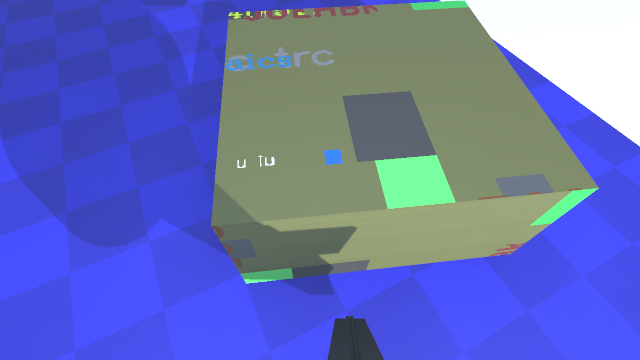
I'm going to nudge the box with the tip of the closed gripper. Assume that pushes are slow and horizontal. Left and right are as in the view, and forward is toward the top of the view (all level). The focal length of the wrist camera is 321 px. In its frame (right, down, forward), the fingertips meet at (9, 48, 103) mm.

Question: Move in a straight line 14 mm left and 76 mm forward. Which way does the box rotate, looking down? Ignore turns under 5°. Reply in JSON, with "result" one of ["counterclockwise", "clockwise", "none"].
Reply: {"result": "clockwise"}
